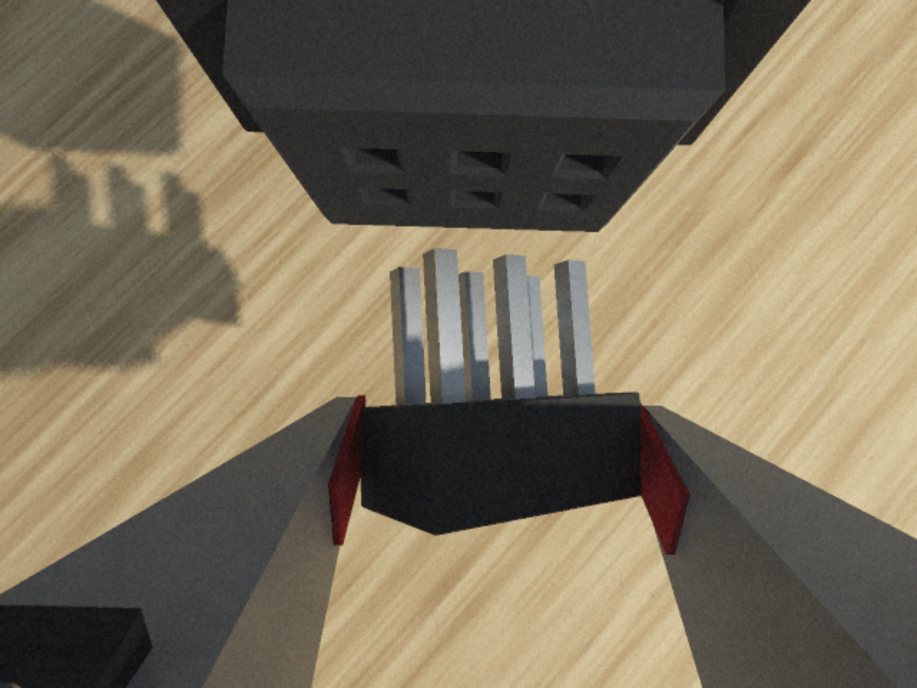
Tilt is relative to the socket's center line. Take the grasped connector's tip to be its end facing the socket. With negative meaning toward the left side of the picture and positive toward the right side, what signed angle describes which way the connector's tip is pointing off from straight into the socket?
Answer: -5°
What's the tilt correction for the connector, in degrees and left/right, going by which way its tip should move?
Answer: 5° right
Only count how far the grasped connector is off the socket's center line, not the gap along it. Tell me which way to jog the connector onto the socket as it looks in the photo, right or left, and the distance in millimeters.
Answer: Left, 1.7 millimeters
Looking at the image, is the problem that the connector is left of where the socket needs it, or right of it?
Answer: It's right of it.
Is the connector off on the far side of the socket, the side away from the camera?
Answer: Yes
